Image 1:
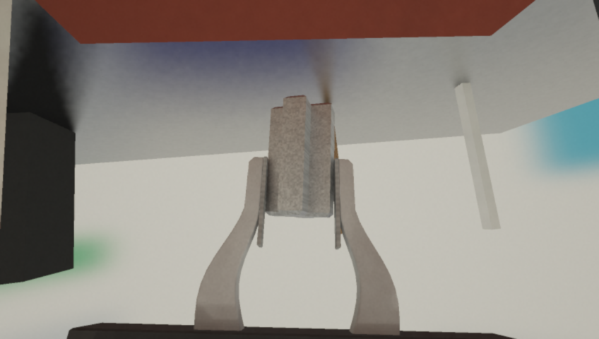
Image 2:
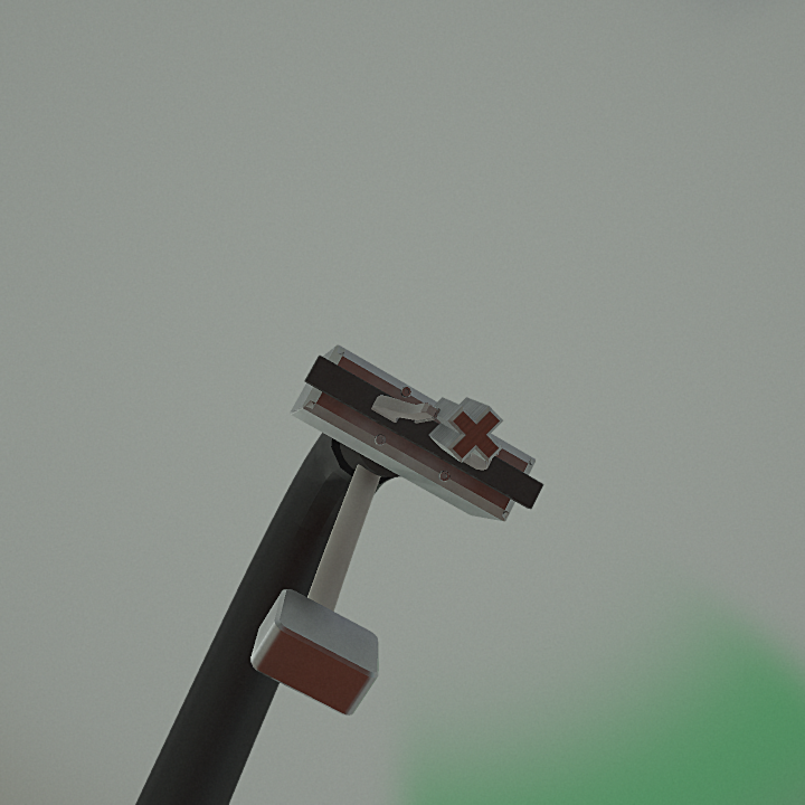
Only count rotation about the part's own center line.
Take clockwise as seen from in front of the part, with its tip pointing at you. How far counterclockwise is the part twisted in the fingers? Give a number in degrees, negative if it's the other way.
-15
